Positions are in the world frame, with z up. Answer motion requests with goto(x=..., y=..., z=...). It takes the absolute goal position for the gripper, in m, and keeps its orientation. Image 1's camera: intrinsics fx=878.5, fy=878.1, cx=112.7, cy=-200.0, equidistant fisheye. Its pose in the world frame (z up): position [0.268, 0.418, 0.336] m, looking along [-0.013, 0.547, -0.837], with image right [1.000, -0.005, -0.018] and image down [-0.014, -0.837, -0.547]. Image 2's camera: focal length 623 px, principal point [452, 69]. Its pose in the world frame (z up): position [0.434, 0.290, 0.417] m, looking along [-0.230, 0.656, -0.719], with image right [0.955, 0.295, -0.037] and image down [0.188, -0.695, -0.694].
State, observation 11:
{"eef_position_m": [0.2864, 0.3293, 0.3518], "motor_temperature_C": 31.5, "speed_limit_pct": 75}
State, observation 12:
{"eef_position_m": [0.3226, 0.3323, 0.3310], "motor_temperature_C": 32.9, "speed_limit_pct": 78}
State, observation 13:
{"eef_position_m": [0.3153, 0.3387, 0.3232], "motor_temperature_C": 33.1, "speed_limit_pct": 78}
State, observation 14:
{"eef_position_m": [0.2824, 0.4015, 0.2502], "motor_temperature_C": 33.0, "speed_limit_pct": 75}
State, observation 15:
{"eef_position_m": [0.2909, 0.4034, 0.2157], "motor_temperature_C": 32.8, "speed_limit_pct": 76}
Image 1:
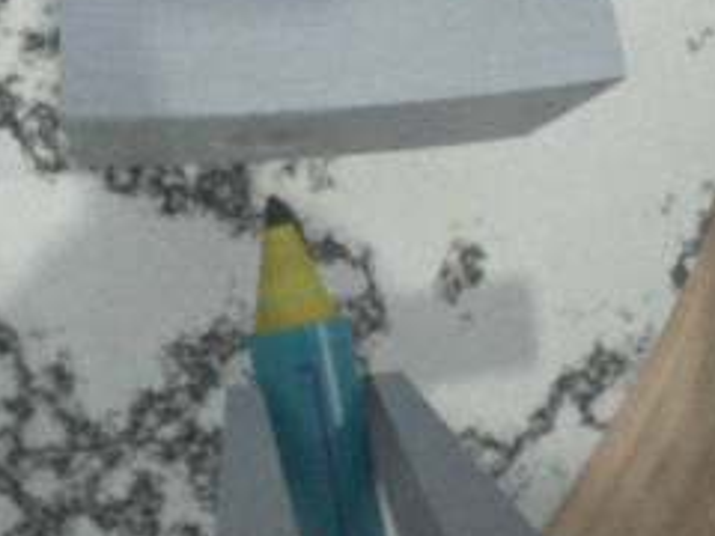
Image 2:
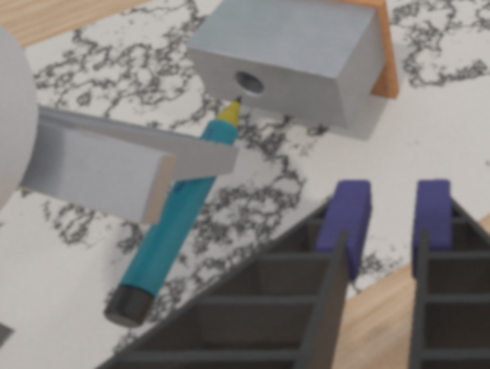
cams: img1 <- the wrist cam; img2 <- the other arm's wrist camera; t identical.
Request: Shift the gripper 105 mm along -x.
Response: goto(x=0.1859, y=0.4034, z=0.2157)
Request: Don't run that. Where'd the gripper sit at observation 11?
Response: [0.2864, 0.3293, 0.3518]
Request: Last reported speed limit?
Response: 76%
